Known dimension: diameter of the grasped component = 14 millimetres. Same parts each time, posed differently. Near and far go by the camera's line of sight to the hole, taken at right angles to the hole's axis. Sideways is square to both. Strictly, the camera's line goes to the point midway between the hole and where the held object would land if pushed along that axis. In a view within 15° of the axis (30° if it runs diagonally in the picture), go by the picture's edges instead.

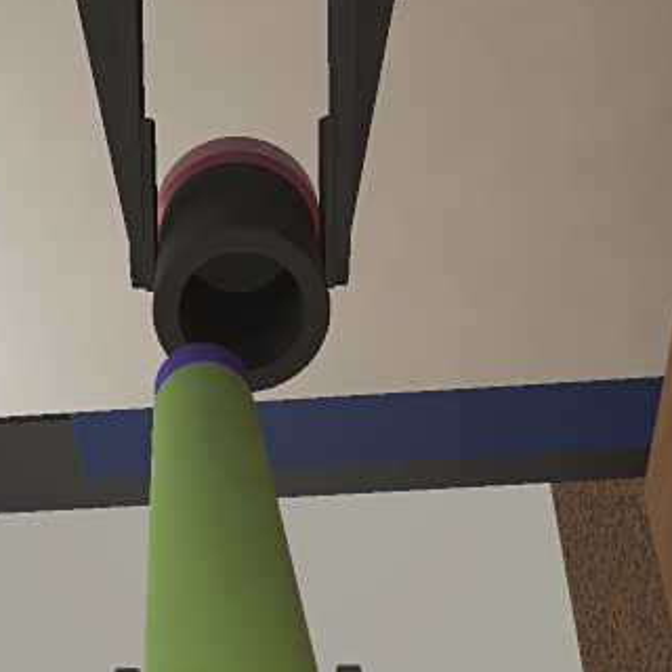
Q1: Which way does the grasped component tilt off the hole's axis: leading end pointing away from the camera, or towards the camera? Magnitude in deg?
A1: away, 10°
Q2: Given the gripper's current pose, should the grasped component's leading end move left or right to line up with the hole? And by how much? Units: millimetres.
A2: right, 6.1 mm
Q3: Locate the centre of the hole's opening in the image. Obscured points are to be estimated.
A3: [241, 312]

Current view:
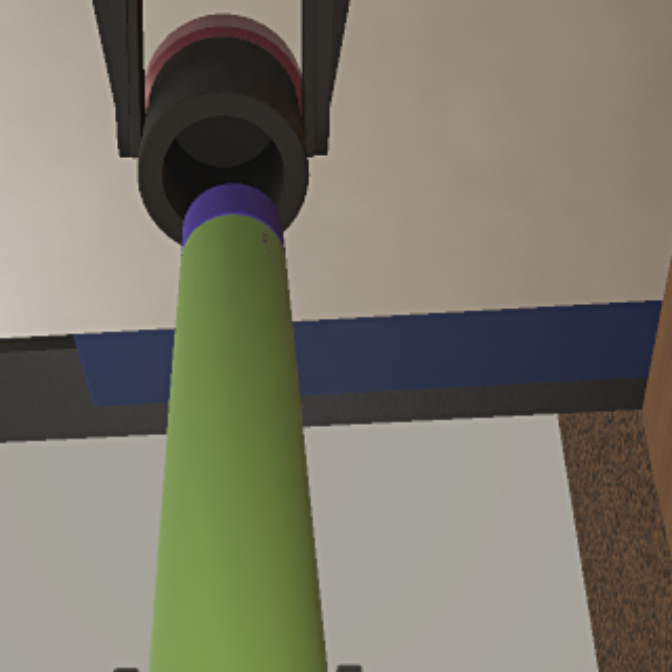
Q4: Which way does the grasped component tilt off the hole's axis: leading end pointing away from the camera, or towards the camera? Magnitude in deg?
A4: 0°
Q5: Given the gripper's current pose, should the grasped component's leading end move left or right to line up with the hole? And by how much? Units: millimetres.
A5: left, 1.4 mm
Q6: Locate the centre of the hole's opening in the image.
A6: [223, 176]

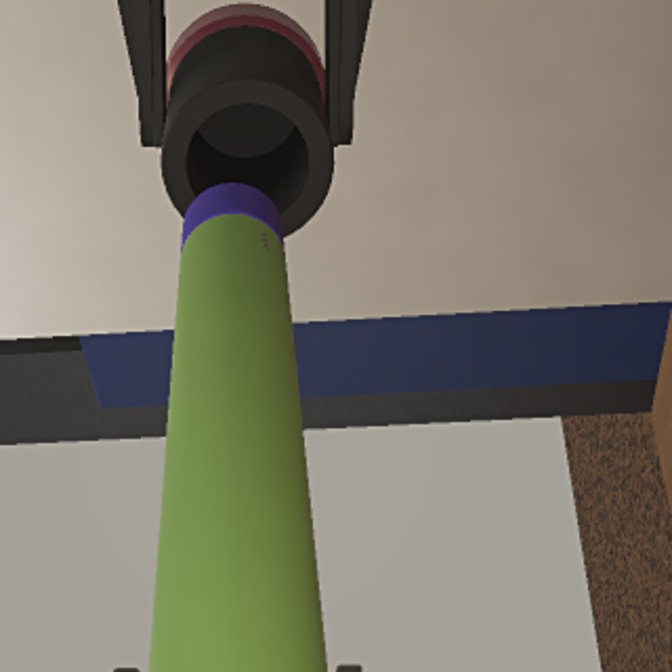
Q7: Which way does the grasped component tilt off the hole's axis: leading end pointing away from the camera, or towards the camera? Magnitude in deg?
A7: 0°
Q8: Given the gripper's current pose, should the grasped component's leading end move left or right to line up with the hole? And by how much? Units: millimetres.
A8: right, 2.4 mm
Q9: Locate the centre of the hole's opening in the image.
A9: [247, 164]

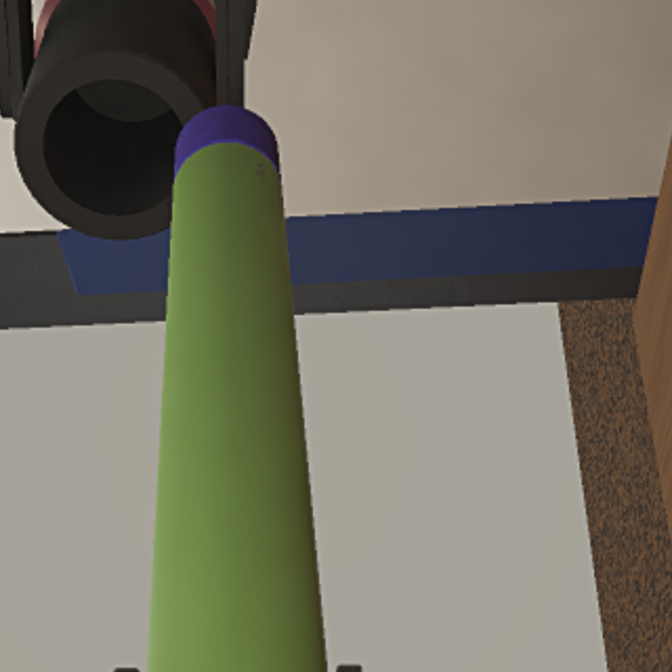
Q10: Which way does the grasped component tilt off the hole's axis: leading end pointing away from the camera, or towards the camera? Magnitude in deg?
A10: towards, 1°
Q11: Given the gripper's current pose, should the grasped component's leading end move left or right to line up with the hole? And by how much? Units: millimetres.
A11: left, 15.1 mm
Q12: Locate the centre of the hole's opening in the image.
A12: [115, 149]

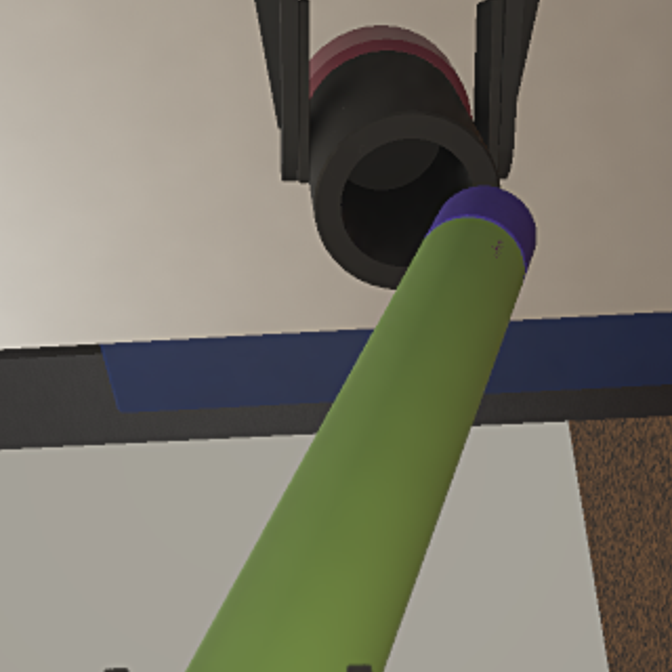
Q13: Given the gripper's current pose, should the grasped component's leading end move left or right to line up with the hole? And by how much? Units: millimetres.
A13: left, 8.7 mm
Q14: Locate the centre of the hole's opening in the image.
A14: [407, 204]

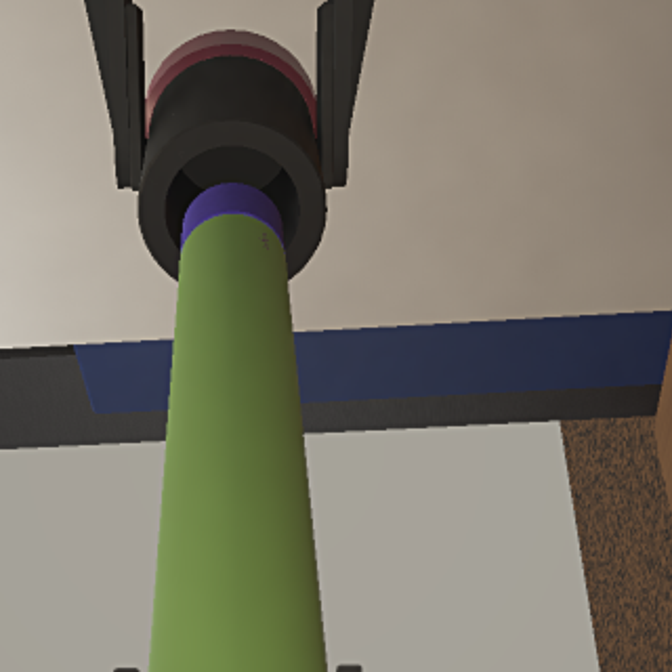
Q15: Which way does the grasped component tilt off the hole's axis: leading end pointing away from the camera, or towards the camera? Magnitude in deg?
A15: 0°
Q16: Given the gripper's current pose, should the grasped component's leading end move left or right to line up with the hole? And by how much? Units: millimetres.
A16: 0.0 mm
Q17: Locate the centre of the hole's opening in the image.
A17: [232, 211]

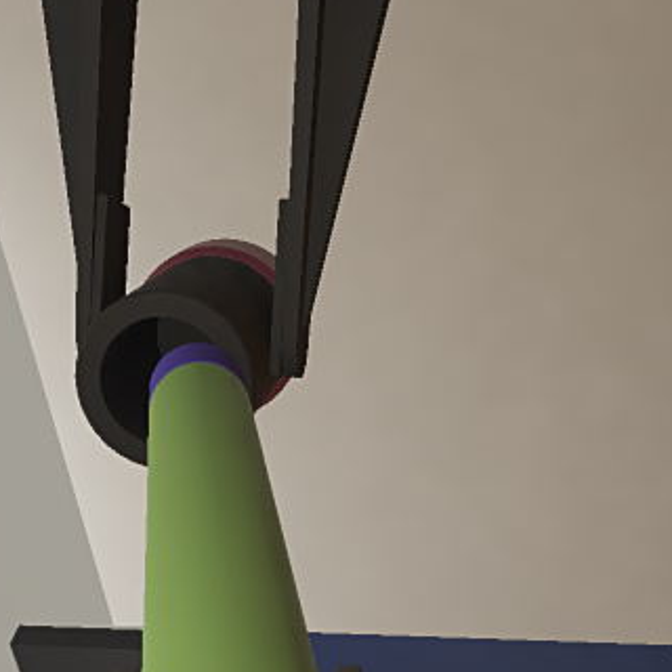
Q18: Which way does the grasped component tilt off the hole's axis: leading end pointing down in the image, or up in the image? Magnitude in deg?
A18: up, 1°
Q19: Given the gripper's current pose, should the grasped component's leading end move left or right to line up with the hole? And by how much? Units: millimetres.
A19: left, 5.5 mm
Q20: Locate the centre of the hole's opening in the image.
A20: [163, 381]

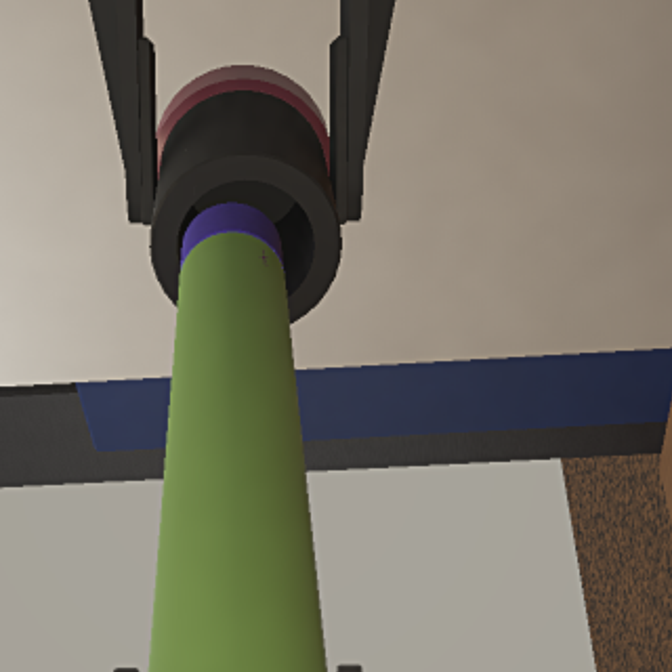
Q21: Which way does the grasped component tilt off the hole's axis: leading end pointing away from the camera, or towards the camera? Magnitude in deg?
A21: 0°
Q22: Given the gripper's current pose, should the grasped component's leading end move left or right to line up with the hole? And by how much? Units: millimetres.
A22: right, 2.0 mm
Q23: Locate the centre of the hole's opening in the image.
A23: [246, 247]
